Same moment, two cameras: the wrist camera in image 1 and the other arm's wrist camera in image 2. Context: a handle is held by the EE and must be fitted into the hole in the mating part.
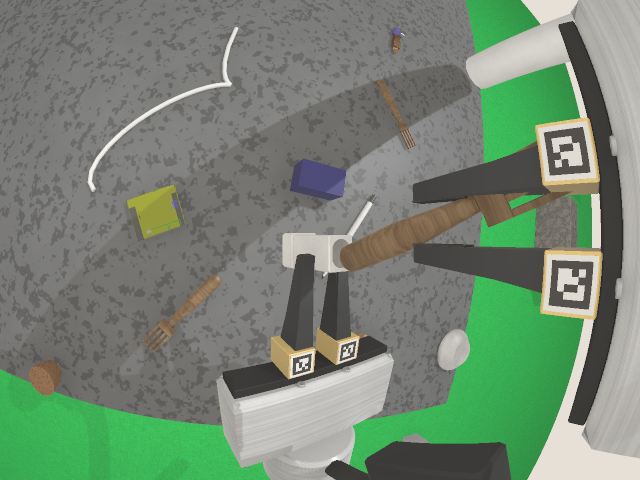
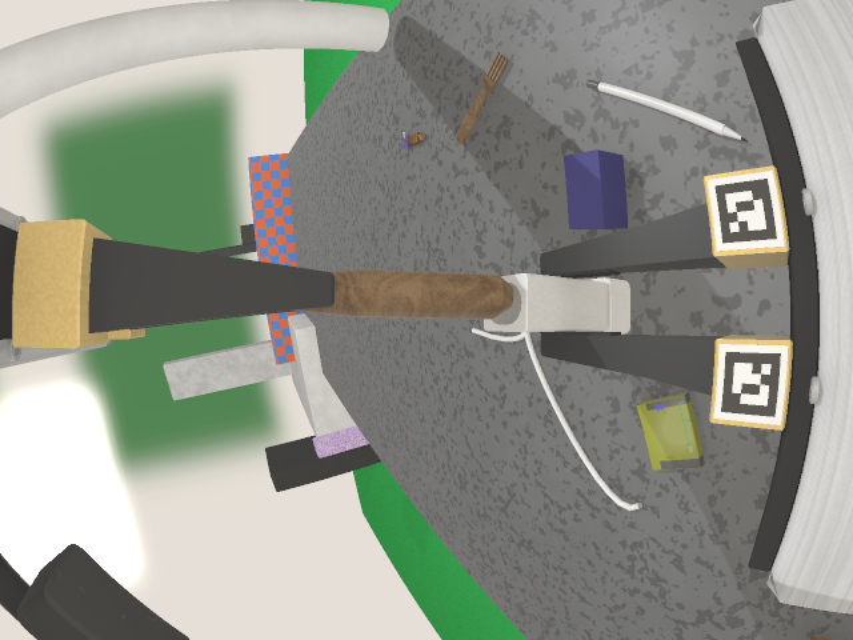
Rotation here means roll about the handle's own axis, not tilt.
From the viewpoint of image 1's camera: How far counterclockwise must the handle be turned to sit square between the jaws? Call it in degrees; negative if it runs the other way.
-19
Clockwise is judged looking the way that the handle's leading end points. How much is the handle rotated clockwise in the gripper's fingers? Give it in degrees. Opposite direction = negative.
-19
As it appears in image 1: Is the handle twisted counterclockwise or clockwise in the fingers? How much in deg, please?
Counterclockwise, 19°
